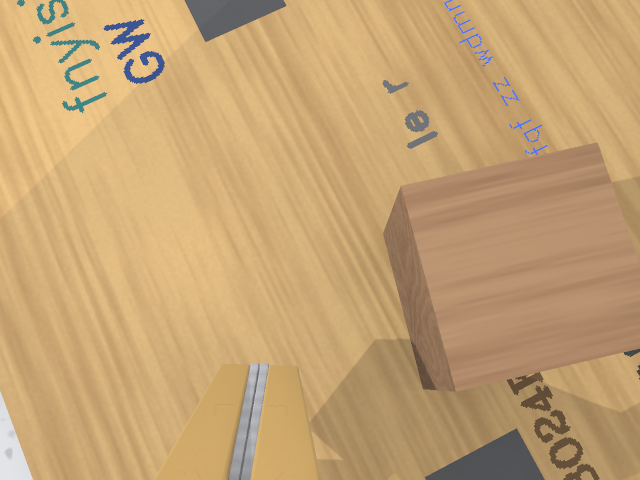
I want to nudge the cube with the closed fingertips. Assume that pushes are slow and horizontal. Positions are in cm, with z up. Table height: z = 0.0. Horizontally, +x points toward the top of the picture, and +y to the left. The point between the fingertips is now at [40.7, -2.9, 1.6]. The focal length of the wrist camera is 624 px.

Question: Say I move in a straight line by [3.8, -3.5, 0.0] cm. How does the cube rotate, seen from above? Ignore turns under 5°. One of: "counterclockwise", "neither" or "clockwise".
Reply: clockwise
